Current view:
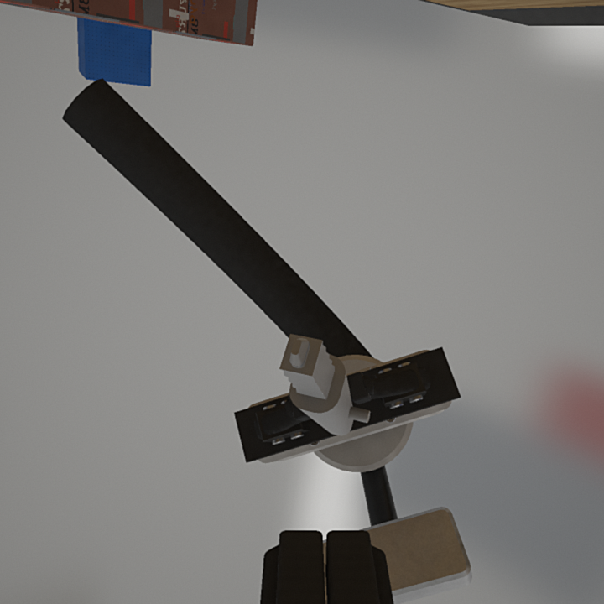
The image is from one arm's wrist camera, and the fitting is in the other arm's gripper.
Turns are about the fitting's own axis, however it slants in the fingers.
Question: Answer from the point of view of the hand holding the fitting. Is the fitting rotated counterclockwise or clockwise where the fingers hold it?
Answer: counterclockwise

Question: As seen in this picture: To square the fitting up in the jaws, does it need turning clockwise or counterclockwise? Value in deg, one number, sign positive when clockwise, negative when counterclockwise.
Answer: -30

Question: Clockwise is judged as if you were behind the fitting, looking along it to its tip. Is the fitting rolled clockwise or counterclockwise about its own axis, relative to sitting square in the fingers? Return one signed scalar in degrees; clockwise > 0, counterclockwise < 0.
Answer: -30

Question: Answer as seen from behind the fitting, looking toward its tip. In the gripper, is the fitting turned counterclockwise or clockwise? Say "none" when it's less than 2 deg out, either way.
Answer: counterclockwise
